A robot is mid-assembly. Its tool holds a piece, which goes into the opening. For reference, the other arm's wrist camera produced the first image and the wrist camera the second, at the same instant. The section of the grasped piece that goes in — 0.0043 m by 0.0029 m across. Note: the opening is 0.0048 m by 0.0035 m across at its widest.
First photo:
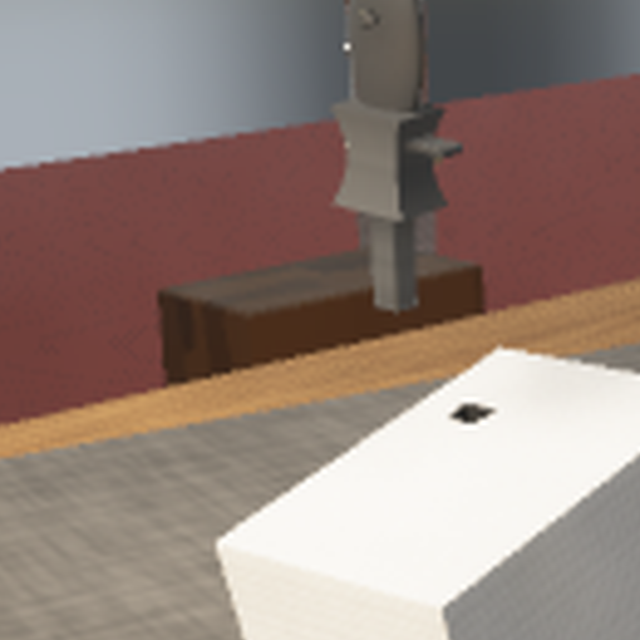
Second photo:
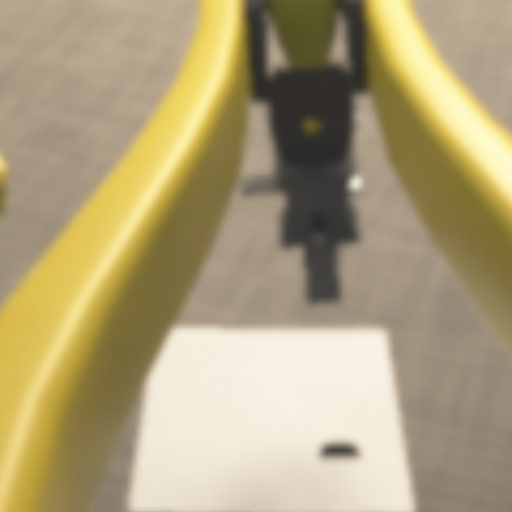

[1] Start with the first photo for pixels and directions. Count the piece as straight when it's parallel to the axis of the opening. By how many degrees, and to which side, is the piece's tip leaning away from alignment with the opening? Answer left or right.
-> 11 degrees, left
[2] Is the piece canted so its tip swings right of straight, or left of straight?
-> Left
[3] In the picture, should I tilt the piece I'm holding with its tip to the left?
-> No
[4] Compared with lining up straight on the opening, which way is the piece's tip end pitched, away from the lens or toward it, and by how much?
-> Toward the lens, 3°
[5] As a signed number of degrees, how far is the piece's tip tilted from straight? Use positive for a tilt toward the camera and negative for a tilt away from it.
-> +3°
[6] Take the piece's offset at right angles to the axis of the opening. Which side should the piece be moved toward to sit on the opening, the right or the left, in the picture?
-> right
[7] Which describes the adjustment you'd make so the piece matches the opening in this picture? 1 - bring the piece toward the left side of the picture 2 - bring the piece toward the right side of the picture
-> 2
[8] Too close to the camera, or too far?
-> Too close.
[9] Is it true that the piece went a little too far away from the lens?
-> No
